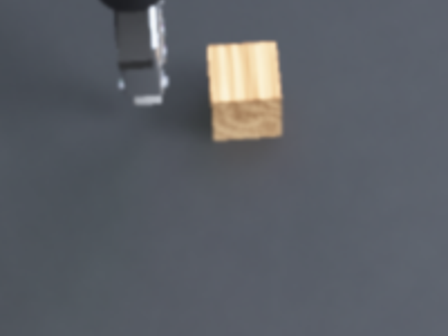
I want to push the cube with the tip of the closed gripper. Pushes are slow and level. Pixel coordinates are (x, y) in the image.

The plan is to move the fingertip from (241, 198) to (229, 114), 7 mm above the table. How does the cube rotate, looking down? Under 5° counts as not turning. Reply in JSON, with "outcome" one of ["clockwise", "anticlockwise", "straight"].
{"outcome": "clockwise"}
